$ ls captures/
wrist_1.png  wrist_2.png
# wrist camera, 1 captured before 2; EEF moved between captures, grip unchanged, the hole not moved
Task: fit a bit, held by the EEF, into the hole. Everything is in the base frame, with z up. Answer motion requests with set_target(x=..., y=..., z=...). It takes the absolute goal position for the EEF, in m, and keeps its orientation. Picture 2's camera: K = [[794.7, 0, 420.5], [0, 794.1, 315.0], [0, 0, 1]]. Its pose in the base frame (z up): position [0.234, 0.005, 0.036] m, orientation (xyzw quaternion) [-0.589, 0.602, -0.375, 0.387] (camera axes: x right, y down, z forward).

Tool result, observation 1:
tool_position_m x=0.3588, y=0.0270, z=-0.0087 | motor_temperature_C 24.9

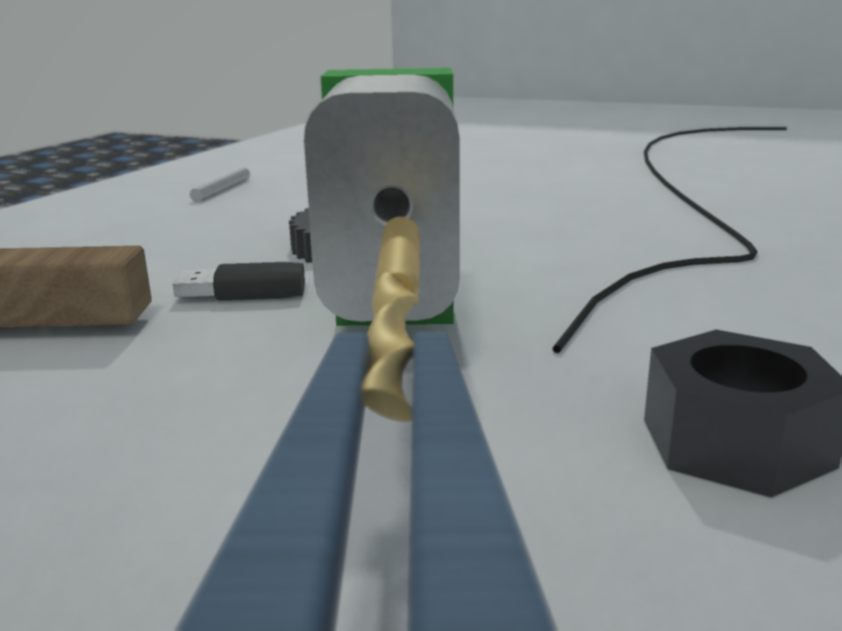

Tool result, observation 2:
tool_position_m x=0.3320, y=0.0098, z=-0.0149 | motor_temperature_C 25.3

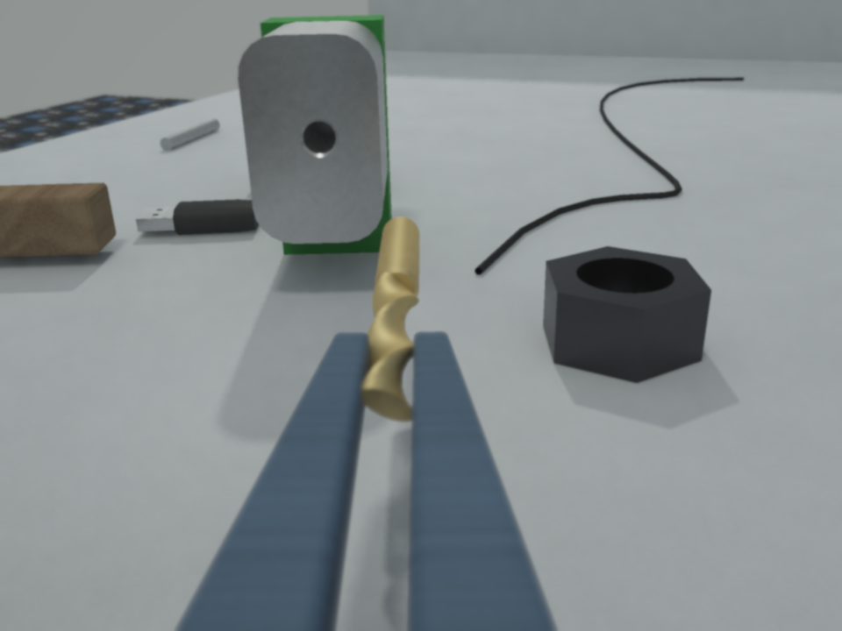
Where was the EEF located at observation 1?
x=0.3588, y=0.0270, z=-0.0087
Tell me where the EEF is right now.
x=0.3320, y=0.0098, z=-0.0149
